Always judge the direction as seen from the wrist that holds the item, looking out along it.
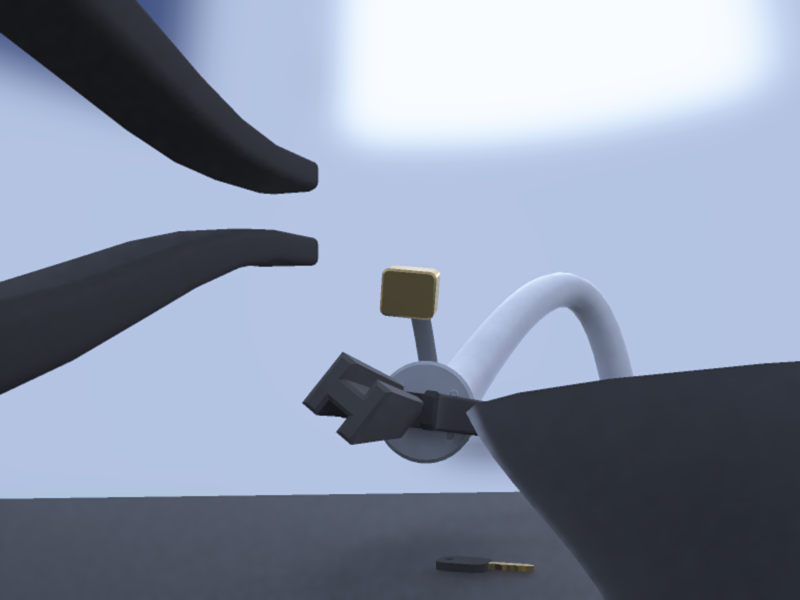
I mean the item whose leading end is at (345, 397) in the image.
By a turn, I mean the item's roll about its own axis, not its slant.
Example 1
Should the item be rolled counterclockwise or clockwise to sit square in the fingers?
clockwise
